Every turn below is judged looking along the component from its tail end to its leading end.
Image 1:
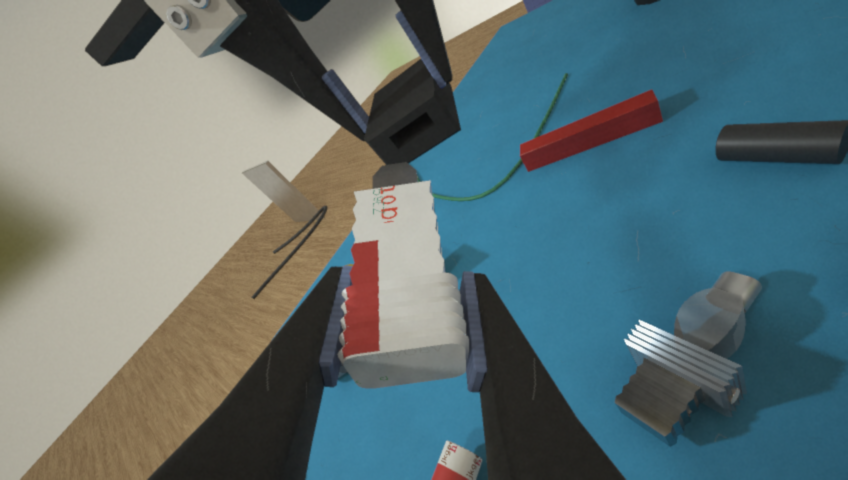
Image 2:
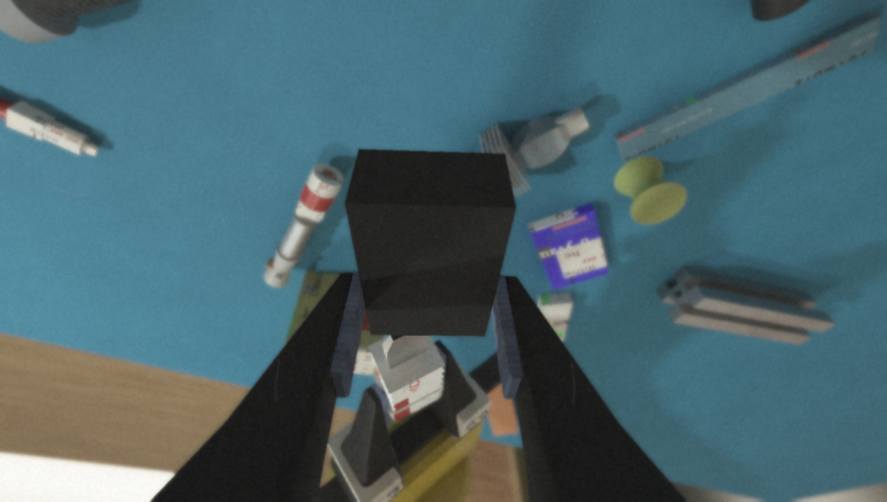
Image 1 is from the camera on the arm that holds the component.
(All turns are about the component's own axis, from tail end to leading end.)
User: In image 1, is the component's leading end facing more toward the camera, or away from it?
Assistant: away

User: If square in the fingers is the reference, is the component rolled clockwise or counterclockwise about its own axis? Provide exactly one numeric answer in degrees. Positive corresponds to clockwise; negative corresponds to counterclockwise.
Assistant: -10
